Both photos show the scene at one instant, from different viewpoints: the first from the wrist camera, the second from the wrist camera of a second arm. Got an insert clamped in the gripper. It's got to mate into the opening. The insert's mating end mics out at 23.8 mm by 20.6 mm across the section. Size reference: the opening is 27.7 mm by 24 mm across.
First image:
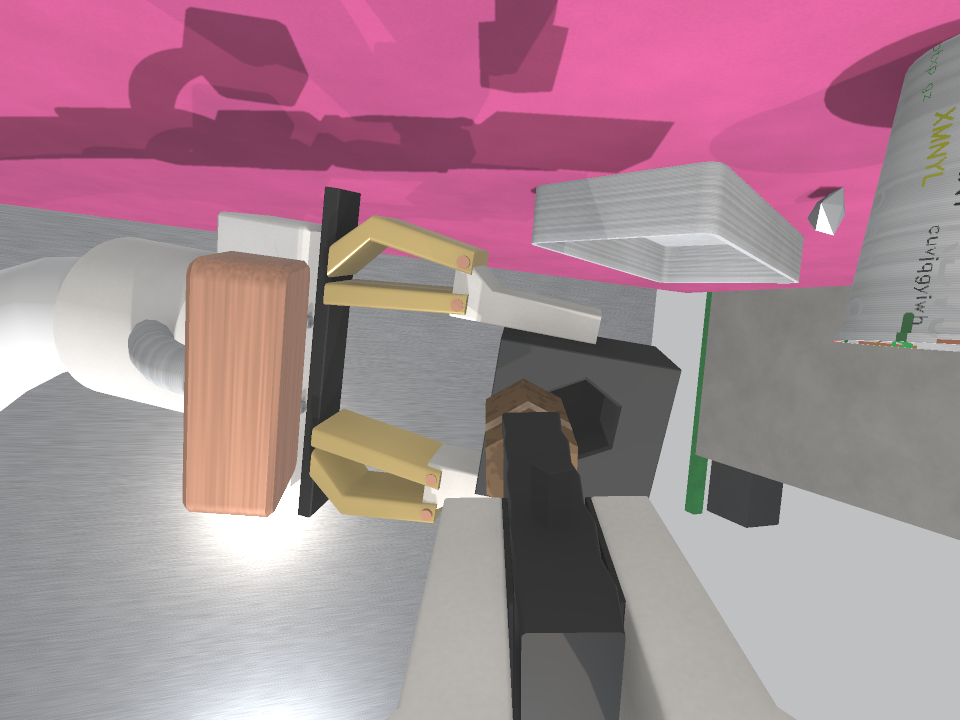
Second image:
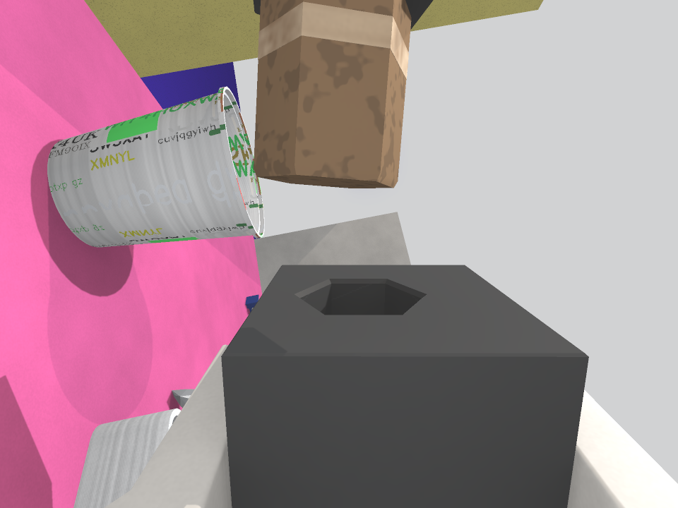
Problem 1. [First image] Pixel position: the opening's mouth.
(577,420)
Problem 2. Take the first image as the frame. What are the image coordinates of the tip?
(522,416)
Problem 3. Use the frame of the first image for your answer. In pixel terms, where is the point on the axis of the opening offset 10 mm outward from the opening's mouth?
(580,431)
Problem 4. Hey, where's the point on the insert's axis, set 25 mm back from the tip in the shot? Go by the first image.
(529,459)
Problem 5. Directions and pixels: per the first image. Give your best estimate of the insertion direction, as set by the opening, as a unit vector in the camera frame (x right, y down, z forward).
[0.09, -0.22, 0.97]
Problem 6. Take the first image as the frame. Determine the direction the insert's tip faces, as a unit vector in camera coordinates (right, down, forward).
[0.01, -0.31, 0.95]
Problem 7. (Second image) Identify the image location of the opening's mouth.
(360,294)
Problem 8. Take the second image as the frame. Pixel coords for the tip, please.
(327,182)
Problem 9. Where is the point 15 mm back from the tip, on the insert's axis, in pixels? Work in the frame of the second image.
(333,87)
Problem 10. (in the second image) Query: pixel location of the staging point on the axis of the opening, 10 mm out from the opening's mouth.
(361,250)
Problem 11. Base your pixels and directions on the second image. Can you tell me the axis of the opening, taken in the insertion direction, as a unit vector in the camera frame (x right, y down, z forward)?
[0.00, 0.98, 0.20]
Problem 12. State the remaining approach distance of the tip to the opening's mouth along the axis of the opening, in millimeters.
25.2 mm
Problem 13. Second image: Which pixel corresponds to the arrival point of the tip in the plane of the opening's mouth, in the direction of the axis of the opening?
(328,326)
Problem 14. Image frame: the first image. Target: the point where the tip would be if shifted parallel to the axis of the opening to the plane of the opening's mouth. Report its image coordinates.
(524,391)
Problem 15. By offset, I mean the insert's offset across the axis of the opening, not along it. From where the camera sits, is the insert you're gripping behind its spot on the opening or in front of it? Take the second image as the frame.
In front
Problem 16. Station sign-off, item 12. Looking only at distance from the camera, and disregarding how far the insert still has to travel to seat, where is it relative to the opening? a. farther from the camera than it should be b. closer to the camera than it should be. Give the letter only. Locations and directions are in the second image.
b
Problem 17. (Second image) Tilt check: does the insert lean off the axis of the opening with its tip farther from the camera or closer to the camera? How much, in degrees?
6 degrees closer
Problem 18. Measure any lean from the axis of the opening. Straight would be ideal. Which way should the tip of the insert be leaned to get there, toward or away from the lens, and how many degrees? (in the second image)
Away from the lens, 6°
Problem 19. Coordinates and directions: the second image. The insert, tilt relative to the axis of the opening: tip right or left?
left
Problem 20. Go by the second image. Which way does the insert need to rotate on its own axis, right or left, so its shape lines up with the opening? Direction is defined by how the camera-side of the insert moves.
left
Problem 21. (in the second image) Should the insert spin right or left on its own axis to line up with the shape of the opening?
left
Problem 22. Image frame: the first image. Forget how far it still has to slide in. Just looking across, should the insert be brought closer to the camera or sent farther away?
farther away
